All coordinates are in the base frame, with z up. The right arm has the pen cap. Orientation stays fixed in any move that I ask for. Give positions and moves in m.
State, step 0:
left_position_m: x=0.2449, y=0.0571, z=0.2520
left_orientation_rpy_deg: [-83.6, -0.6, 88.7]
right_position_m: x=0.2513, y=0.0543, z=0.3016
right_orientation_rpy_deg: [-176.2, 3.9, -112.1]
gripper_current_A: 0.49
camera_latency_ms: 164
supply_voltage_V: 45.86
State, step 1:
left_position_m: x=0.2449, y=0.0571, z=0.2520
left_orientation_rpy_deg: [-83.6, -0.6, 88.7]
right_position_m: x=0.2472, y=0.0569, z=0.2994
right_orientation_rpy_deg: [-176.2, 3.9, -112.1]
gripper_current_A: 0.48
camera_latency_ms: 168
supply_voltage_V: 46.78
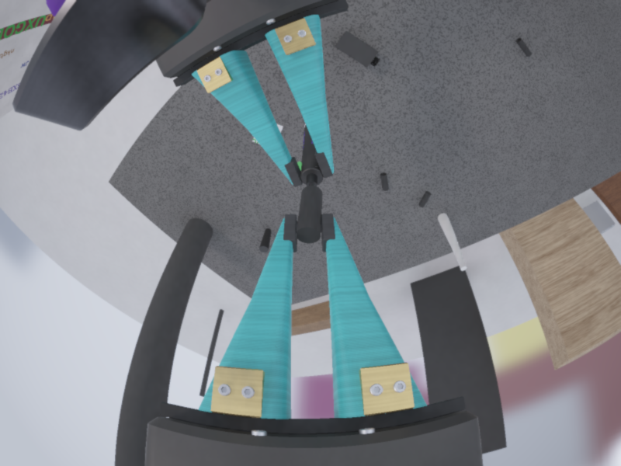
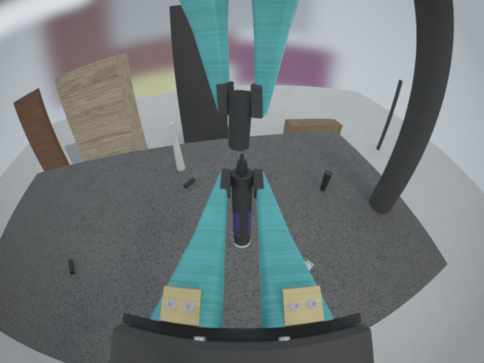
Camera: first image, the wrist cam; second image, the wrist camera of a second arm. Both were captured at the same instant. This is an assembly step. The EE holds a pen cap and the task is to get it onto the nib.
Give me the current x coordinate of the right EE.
0.2472 m

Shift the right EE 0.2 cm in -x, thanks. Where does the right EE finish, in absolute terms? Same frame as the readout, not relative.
x=0.2452, y=0.0569, z=0.2994
